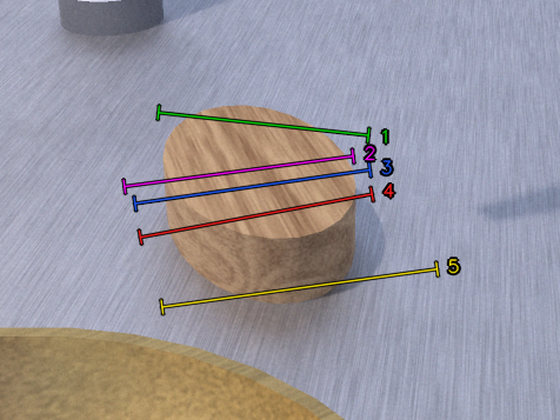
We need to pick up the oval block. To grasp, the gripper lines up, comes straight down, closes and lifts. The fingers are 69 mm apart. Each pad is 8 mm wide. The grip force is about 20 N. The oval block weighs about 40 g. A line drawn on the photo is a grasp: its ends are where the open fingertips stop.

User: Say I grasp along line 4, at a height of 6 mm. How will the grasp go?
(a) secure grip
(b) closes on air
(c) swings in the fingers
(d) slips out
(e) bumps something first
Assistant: a
